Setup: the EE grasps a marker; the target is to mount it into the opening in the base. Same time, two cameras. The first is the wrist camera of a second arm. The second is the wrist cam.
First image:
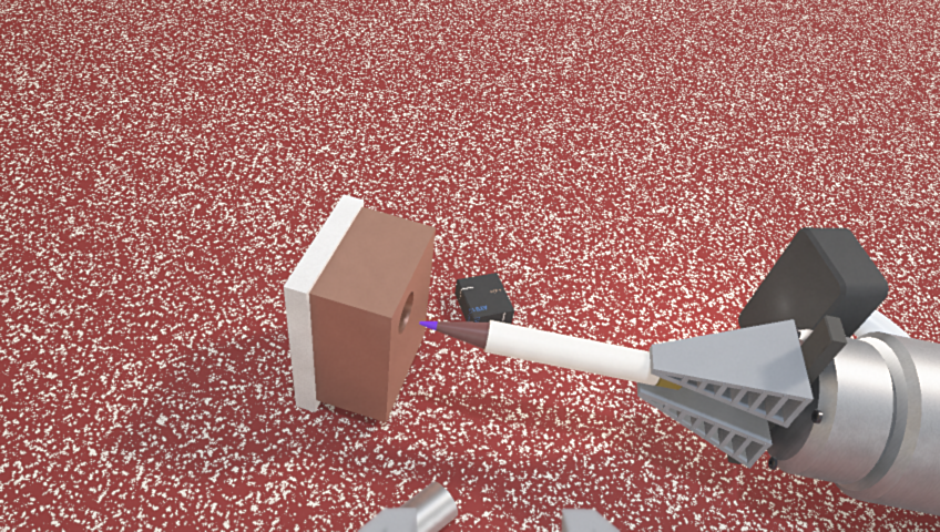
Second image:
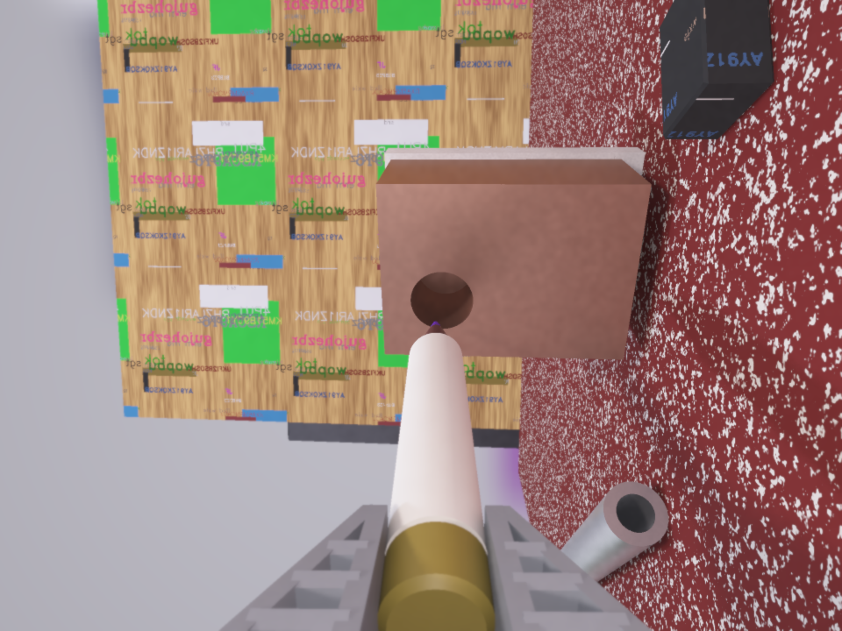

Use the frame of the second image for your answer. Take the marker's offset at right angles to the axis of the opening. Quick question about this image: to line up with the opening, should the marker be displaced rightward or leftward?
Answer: It should be displaced rightward.
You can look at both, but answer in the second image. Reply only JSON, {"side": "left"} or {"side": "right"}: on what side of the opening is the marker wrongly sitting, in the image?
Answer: {"side": "left"}
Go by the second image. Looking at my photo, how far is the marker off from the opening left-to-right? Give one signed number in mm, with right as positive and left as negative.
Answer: -1.0 mm
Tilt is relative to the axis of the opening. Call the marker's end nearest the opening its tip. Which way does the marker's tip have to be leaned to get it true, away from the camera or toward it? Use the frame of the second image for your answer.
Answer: Toward
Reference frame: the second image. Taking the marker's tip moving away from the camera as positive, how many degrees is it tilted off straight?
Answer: 10°
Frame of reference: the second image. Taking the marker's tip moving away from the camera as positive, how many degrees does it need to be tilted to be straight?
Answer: -10°
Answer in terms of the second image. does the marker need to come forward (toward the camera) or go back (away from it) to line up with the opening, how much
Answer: forward, 3.8 mm
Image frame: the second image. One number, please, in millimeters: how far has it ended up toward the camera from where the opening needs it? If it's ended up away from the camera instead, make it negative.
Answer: -3.8 mm
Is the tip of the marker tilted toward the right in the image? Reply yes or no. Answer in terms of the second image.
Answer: no
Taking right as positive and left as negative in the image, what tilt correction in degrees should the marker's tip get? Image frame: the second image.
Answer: 2°
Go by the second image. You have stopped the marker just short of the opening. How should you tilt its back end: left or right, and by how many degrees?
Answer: Left, 2°
